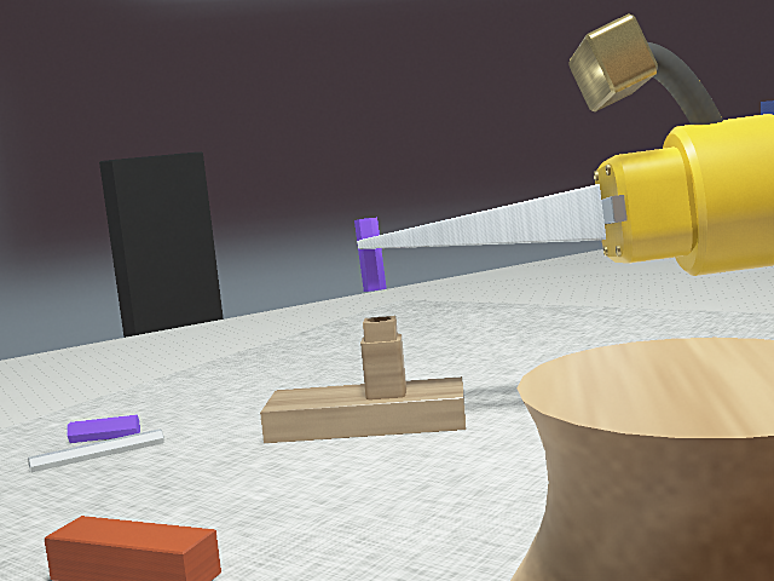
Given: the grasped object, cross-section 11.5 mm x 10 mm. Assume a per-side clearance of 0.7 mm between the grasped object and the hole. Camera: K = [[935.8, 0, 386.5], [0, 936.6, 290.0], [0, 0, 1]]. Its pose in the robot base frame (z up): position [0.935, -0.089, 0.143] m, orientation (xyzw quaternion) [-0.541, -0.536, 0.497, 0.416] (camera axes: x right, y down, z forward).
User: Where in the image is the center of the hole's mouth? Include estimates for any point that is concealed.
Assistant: (379, 319)
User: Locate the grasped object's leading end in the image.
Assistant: (375, 290)
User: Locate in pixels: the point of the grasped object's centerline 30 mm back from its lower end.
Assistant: (367, 230)
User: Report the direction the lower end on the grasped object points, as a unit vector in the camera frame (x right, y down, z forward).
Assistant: [0.13, 0.99, 0.03]
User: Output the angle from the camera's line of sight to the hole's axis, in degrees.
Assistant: 79°
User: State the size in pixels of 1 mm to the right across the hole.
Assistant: 2.0
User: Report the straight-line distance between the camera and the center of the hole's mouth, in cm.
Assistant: 46.6 cm
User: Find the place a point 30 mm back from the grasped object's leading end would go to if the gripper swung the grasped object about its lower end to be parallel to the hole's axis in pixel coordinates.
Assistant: (369, 230)
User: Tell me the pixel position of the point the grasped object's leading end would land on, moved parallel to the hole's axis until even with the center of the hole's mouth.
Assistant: (377, 318)
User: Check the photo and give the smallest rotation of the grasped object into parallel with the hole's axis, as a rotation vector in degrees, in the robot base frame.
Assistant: [-3, 7, 0]
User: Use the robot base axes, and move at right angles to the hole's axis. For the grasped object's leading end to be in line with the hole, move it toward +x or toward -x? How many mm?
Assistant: Hard to tell from this view: somewhere between 4 mm -x and 9 mm +x. A closer look or another angle would help.
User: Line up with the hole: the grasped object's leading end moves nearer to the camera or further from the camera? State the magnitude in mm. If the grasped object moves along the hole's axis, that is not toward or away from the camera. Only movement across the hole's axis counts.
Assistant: Hard to tell from this view: probably between 15 mm nearer and 1 mm nearer. I'd look again from closer, or from another side.
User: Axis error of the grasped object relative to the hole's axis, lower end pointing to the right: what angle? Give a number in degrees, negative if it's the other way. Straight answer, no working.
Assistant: 2
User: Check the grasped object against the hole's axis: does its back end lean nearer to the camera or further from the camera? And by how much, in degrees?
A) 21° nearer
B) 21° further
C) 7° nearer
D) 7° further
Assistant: D
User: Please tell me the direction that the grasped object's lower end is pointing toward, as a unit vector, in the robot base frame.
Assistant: [0.12, 0.05, -0.99]
